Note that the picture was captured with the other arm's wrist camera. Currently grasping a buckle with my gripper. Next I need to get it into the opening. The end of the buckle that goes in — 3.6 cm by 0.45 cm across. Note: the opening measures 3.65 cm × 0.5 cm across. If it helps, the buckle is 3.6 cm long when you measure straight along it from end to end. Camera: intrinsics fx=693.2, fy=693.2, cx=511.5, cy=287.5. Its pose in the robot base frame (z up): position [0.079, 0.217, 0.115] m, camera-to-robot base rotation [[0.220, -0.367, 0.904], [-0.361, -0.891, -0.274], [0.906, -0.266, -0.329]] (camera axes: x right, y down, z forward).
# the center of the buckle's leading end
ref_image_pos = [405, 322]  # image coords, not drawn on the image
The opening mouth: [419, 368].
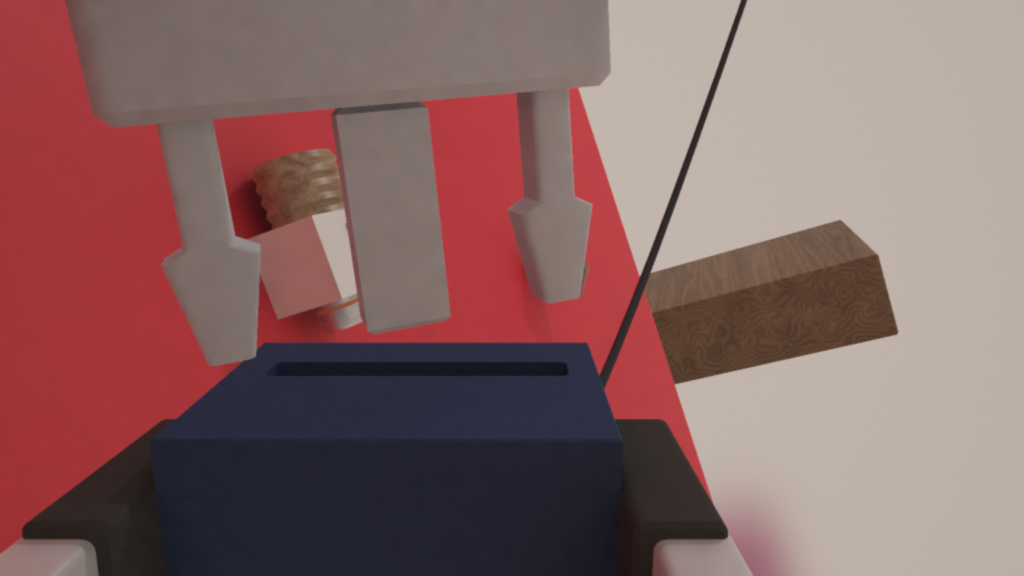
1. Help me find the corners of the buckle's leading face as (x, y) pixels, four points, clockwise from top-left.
[211, 349], [563, 285], [582, 297], [207, 367]

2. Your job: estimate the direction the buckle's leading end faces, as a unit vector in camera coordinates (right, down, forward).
[0.08, 0.96, 0.28]

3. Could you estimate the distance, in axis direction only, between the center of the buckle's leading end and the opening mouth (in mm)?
12.0

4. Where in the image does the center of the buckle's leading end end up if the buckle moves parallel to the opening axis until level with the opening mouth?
[410, 447]

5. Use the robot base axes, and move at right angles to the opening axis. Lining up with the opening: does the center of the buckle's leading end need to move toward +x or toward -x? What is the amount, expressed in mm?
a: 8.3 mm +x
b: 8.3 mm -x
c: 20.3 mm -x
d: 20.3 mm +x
d

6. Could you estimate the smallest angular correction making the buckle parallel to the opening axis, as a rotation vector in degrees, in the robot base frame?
[4, 1, -4]

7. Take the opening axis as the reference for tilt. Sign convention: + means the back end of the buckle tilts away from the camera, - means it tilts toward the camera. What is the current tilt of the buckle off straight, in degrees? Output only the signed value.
-3

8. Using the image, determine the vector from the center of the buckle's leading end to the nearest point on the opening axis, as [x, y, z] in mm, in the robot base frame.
[20.3, -0.8, -7.4]

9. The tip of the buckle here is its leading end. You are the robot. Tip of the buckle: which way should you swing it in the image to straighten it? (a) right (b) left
b

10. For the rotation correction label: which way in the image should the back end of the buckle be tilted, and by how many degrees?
Right, 5°

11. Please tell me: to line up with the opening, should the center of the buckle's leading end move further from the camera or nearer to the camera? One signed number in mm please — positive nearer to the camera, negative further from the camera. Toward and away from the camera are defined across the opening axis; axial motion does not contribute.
-21.6

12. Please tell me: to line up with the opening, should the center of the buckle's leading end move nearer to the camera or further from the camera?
further

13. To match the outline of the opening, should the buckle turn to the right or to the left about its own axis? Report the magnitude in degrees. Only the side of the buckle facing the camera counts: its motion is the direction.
19° left

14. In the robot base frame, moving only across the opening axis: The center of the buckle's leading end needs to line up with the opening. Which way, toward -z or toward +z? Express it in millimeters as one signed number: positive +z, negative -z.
-7.4
